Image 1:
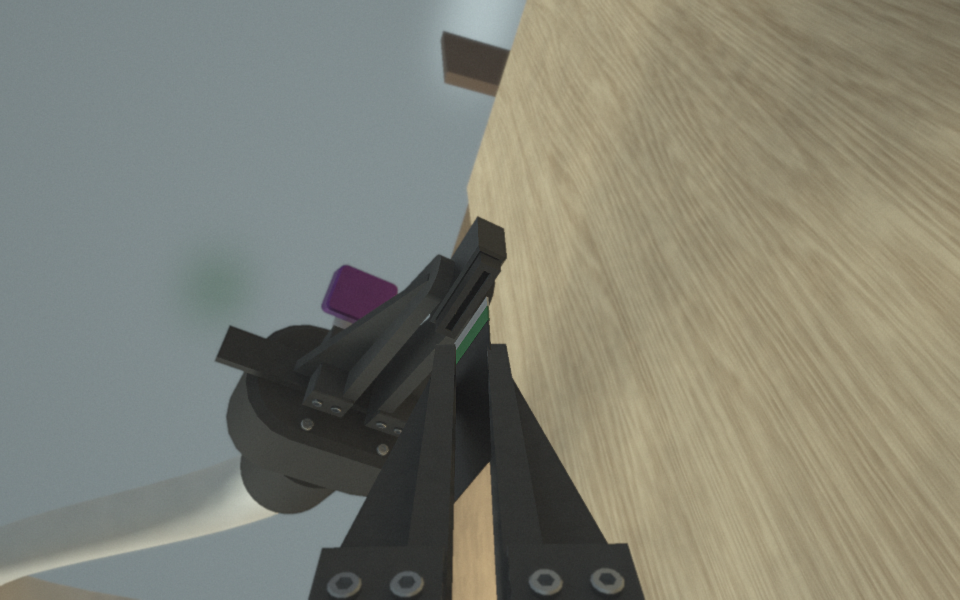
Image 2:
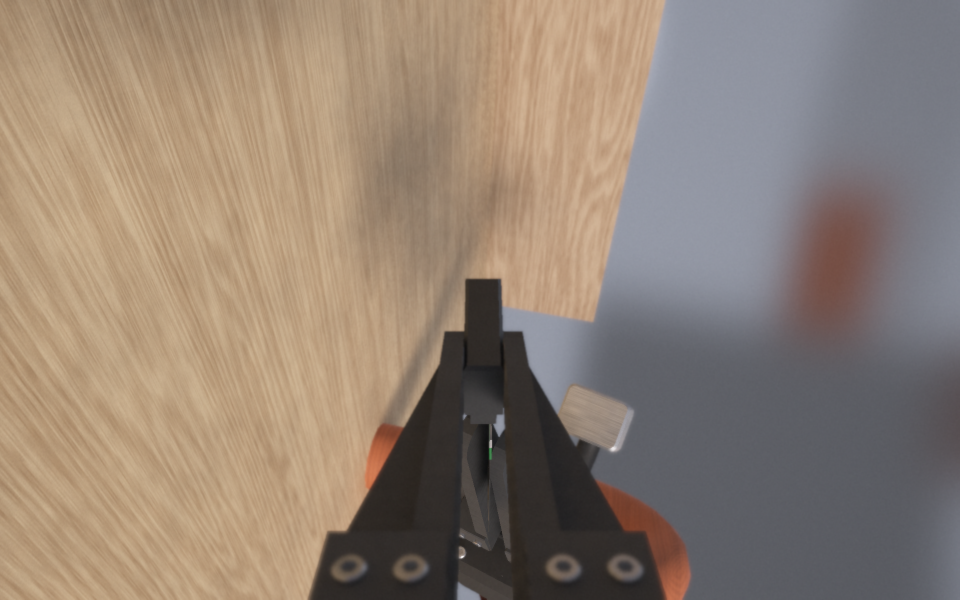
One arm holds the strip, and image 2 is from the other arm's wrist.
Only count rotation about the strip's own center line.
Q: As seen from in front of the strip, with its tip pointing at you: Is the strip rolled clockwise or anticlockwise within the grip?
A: anticlockwise
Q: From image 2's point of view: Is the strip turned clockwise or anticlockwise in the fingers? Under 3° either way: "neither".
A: anticlockwise
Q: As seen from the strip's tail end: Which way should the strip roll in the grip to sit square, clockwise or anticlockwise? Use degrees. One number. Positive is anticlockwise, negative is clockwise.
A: 29
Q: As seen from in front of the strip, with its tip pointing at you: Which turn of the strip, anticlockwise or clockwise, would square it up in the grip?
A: clockwise
